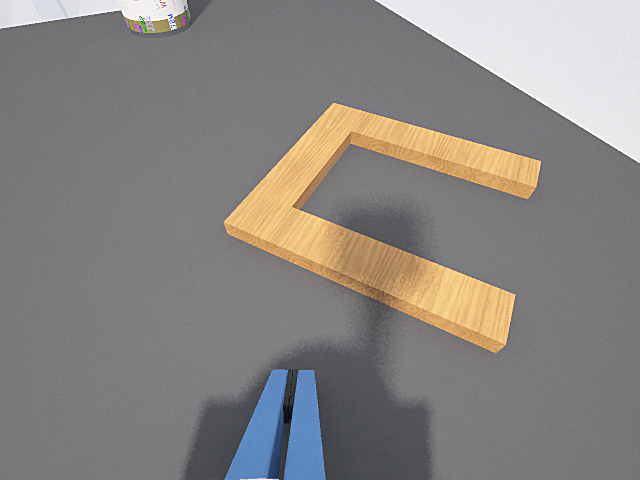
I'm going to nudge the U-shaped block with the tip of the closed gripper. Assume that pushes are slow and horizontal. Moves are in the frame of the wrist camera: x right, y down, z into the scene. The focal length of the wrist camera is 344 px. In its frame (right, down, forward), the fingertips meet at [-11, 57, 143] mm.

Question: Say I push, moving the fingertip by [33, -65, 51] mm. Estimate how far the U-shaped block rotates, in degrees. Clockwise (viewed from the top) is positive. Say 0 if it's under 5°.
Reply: 0

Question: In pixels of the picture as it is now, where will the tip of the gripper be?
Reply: [358, 226]

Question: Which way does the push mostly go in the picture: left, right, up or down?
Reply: up
